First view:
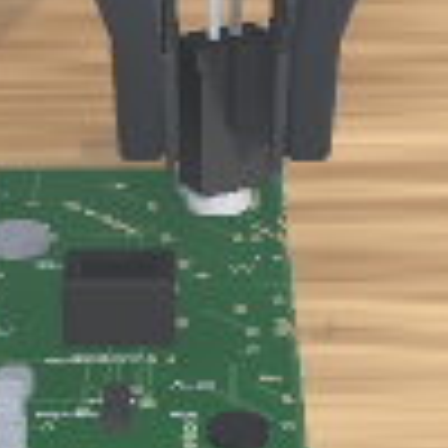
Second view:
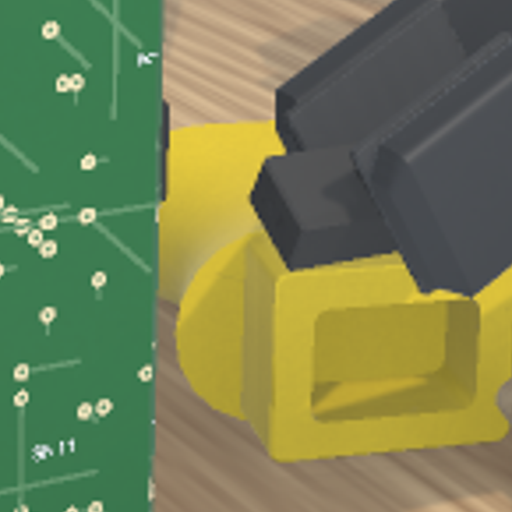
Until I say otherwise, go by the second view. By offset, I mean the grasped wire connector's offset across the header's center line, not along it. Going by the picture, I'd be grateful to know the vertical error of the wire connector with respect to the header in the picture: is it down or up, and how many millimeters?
Down, 8.4 mm

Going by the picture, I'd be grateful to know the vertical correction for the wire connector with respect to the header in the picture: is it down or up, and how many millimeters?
Up, 8.4 mm

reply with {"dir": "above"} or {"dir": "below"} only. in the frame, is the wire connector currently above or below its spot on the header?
{"dir": "below"}

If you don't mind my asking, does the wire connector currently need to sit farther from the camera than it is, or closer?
farther

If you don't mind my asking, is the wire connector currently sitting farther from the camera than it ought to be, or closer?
closer

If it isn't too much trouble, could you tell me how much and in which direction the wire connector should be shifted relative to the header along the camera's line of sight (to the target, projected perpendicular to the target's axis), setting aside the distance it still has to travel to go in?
8.3 mm away from the camera
